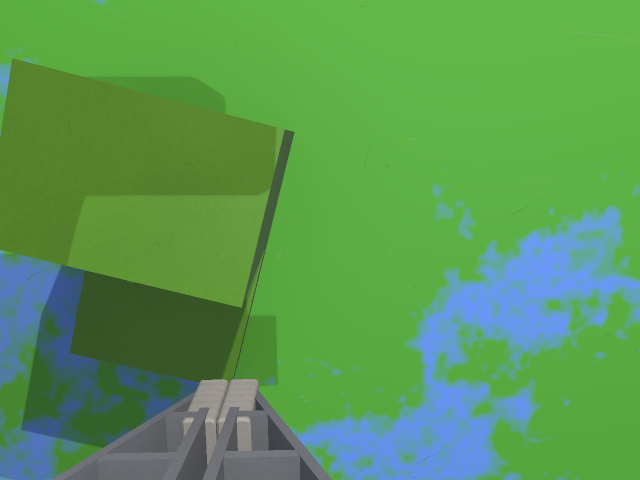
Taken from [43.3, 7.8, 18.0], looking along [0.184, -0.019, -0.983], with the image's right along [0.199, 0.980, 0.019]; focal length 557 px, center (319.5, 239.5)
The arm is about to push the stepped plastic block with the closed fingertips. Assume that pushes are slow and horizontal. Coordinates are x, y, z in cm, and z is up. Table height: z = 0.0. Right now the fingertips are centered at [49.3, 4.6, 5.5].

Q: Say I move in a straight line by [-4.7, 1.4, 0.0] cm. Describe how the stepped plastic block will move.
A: It slides, and turns counterclockwise by about 30° (seen from above).

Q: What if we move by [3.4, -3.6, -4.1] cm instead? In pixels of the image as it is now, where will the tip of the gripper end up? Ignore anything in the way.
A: [163, 467]

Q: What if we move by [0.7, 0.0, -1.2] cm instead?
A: [243, 416]

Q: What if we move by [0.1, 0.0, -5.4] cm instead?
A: [253, 336]
